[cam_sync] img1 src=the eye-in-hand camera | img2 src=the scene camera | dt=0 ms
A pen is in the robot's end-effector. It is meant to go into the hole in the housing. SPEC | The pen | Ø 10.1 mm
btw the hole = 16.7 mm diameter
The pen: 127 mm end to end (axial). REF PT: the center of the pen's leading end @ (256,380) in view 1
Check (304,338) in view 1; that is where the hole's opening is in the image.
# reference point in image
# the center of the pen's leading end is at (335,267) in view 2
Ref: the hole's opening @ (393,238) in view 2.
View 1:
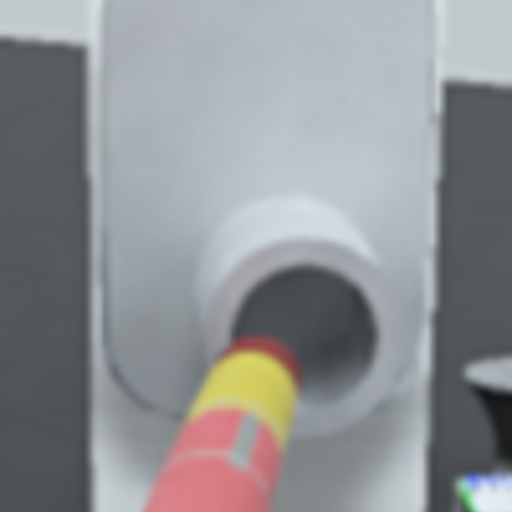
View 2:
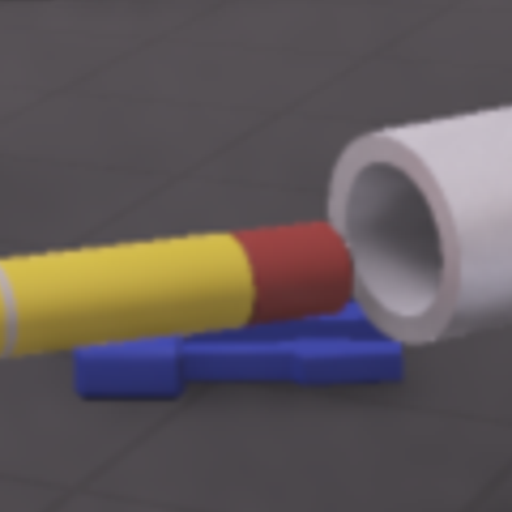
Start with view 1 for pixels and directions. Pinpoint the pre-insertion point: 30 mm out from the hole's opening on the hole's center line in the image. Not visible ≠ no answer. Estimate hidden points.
(323,393)

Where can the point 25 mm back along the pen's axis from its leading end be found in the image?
(241,422)

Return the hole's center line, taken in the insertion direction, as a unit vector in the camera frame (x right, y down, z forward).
[0.00, -0.32, 0.95]

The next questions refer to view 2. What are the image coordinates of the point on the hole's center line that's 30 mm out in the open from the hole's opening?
(152,286)

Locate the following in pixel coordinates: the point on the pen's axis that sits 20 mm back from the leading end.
(168,288)

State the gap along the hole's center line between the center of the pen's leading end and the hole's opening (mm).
4

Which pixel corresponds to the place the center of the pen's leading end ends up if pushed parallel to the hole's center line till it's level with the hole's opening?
(362,261)

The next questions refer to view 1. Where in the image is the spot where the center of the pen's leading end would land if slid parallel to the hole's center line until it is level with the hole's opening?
(254,374)

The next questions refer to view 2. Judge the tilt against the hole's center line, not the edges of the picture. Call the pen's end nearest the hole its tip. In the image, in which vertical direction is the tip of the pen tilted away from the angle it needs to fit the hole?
Down

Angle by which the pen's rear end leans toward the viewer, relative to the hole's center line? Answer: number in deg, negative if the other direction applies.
-5

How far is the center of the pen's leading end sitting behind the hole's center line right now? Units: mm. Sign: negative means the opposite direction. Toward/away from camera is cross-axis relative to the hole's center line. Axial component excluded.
7

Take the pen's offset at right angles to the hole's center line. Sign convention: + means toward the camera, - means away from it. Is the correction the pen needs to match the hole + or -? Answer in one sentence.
The correction is +.
